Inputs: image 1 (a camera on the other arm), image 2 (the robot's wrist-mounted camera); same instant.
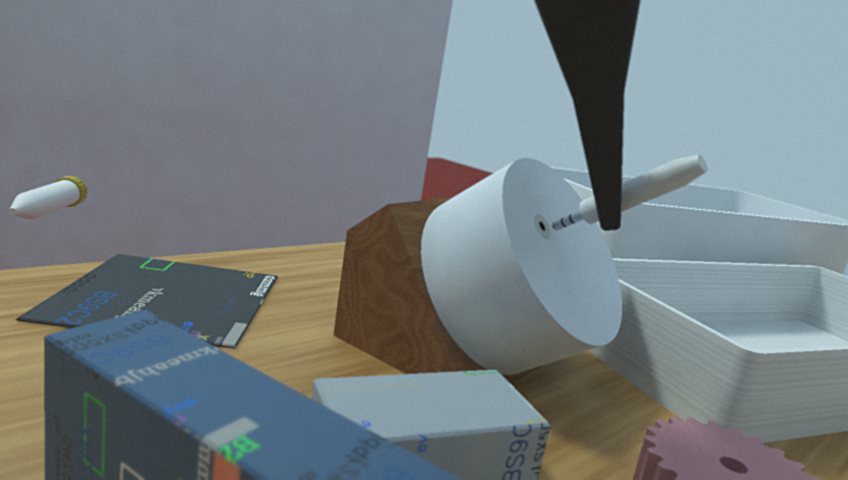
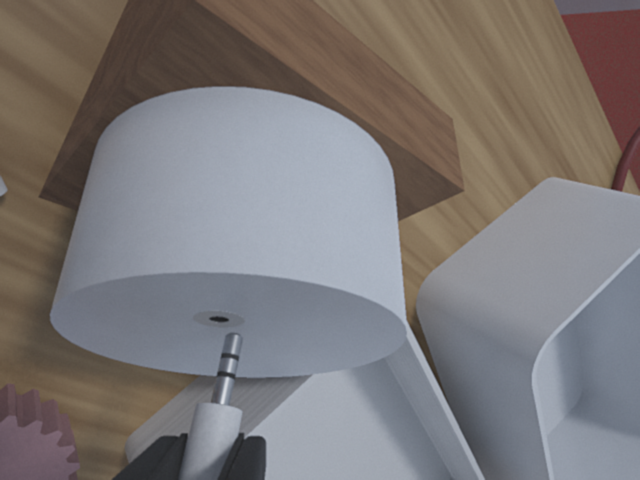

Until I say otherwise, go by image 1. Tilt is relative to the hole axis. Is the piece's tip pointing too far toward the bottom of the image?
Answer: No

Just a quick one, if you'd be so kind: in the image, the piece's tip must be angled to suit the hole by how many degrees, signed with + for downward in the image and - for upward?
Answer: +2.6°

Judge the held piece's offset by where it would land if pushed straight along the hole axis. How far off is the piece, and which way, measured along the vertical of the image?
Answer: 2 mm toward the bottom

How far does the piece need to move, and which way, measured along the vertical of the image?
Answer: 2 mm toward the top

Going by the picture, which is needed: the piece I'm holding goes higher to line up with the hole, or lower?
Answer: higher

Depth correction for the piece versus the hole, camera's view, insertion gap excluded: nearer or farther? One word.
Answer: nearer

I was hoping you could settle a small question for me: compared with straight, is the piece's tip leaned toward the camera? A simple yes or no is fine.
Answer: No

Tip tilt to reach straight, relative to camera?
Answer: 6.4° toward the camera.

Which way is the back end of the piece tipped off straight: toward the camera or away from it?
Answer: The back end is tipped toward the camera.
